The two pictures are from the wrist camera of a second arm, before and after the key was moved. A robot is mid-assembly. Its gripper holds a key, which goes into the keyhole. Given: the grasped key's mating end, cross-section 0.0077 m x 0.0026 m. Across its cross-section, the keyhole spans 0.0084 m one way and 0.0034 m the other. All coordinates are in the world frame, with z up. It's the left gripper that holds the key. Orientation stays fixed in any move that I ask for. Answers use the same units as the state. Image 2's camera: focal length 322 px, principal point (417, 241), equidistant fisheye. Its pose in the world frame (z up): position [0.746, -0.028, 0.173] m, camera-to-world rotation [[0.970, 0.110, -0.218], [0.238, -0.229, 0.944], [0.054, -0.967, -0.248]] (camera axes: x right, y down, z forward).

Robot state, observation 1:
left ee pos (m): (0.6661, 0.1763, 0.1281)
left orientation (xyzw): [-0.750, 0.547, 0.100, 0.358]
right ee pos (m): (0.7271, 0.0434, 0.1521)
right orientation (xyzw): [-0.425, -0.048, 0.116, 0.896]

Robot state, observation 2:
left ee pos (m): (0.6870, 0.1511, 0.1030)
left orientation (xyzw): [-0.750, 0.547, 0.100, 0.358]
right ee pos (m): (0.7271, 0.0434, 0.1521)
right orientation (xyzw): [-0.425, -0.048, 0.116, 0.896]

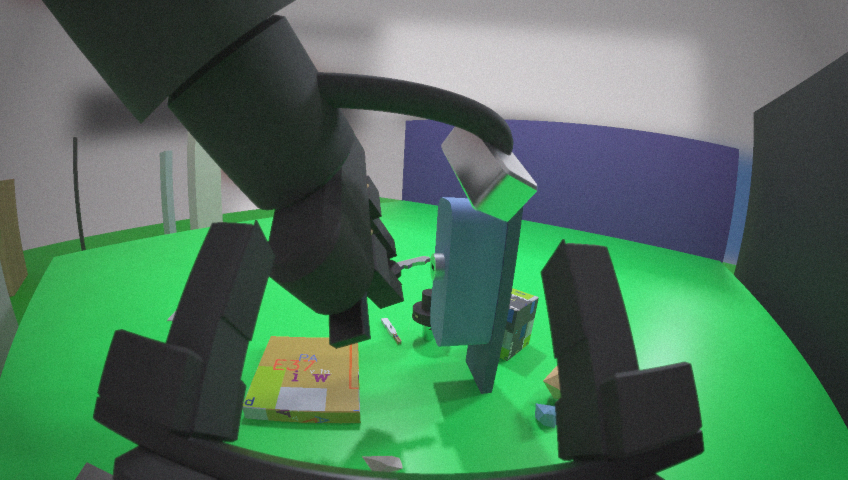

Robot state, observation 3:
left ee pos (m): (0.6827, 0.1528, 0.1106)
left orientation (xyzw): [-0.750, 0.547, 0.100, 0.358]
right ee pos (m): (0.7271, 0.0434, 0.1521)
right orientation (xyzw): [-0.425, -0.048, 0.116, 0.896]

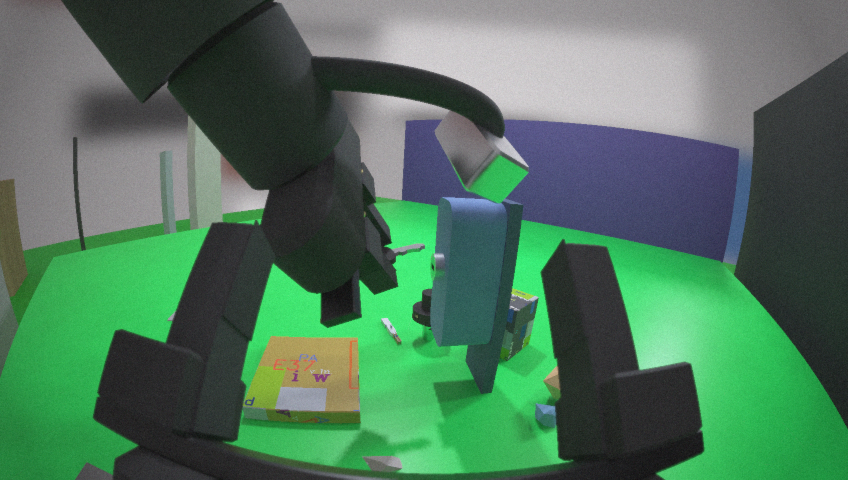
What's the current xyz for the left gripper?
(0.6827, 0.1528, 0.1106)
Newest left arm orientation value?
[-0.750, 0.547, 0.100, 0.358]
